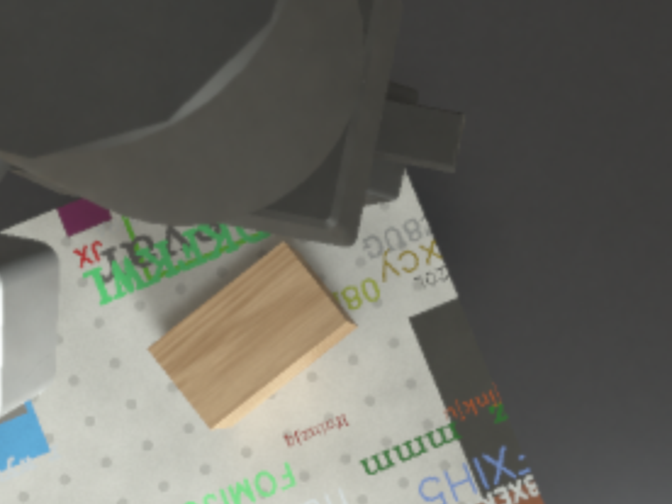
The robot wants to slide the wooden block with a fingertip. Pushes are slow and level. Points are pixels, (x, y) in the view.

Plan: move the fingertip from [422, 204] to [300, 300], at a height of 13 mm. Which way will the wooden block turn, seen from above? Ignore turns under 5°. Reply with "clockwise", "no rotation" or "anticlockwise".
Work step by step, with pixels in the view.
In the view, it goes mostly left.
The center of mass is at [256, 337].
The push's line passes through the center of mass.
Pushing left, through the center of mass, slides it with almost no turn.
Answer: no rotation
